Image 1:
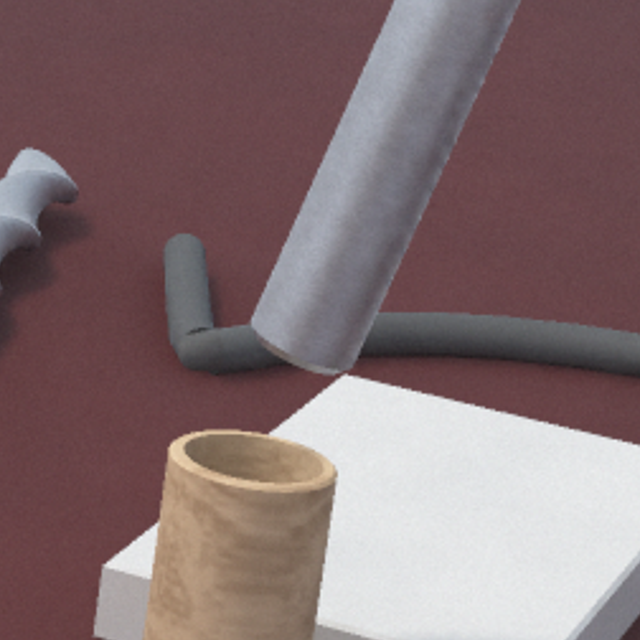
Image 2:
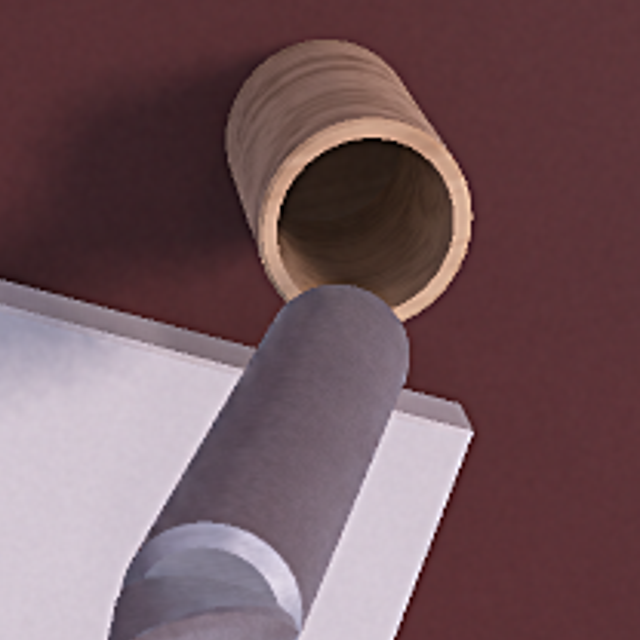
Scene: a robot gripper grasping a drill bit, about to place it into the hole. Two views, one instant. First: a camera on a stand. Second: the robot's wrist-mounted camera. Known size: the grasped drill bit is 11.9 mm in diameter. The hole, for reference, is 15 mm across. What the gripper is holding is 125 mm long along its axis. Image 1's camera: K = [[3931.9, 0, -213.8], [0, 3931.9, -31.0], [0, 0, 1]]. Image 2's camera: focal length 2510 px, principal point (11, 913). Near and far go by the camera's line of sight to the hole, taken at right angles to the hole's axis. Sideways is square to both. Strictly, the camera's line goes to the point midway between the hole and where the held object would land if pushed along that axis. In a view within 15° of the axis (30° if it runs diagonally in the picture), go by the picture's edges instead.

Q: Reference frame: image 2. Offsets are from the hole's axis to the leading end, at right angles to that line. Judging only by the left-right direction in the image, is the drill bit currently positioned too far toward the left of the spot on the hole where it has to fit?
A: Yes
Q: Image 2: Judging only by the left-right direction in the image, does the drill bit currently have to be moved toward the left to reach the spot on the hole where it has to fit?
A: No
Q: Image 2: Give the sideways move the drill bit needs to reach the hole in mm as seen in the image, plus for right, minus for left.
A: +6 mm
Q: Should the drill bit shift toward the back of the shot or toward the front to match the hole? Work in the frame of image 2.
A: Toward the front
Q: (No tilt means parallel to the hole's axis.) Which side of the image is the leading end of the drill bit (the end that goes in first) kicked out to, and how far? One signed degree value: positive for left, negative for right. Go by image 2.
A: -14.0°
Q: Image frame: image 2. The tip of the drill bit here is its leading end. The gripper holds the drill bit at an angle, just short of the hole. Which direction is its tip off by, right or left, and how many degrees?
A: Right, 14.0 degrees
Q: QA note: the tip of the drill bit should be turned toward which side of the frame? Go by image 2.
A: Left
